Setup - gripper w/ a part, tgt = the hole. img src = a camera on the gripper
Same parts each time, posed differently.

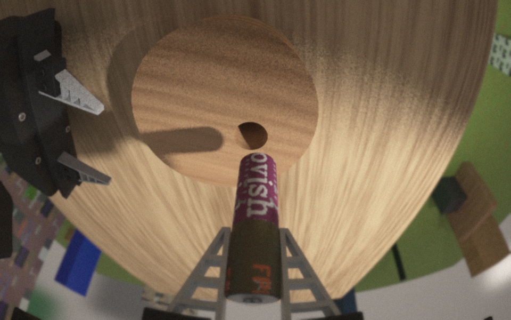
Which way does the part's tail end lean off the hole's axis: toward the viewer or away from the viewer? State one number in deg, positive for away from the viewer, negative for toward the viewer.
0
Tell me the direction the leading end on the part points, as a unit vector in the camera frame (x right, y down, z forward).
[0.03, -0.66, 0.75]

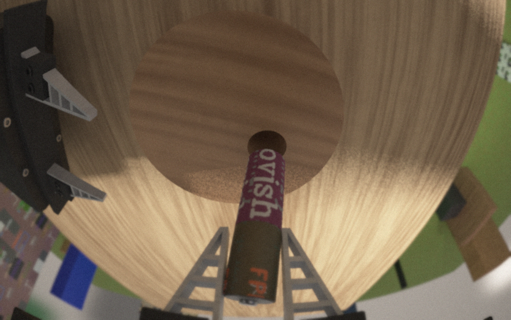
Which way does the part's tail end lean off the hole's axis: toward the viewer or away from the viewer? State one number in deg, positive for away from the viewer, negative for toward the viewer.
7
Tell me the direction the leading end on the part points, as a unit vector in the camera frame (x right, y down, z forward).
[0.12, -0.72, 0.69]

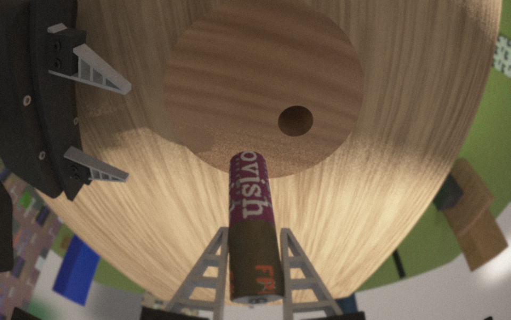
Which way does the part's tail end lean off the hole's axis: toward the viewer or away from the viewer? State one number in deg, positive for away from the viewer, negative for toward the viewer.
4
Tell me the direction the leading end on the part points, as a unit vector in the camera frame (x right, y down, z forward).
[-0.07, -0.68, 0.73]

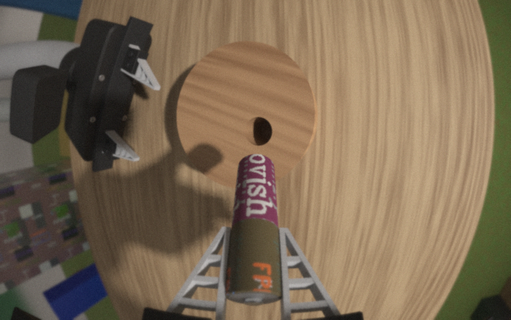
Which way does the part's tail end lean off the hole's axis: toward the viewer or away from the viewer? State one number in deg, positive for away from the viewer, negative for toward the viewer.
-6
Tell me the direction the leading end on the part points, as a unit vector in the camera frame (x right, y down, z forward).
[0.01, -0.64, 0.77]

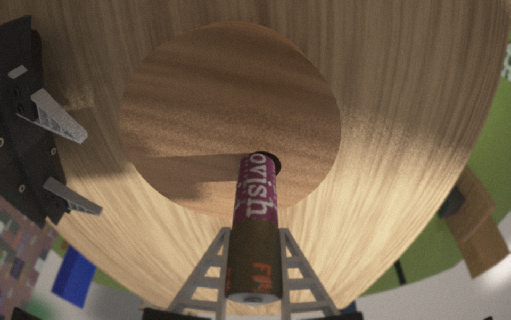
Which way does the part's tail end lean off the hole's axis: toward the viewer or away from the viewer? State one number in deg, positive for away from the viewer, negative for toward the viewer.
0
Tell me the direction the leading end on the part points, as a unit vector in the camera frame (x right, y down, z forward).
[0.02, -0.64, 0.77]

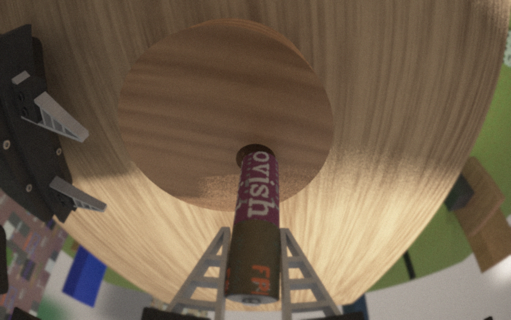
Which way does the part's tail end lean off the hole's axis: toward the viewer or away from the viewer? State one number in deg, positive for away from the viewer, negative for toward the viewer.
2
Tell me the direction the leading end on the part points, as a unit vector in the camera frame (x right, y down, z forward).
[0.06, -0.68, 0.74]

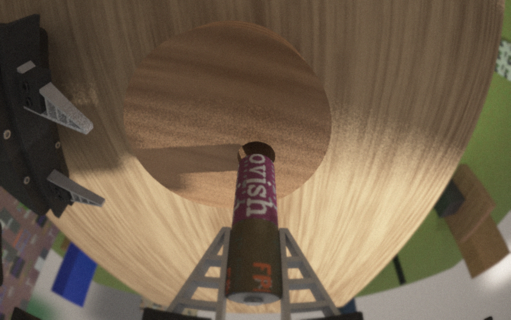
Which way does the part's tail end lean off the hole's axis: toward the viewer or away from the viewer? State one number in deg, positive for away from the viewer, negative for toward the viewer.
0
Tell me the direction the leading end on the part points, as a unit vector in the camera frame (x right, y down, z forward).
[0.01, -0.64, 0.77]

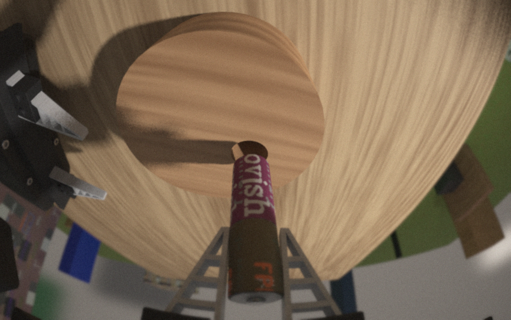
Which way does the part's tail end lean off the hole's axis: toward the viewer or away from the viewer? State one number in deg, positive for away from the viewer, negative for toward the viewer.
-9
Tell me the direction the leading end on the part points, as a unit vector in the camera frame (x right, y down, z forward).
[-0.04, -0.63, 0.77]
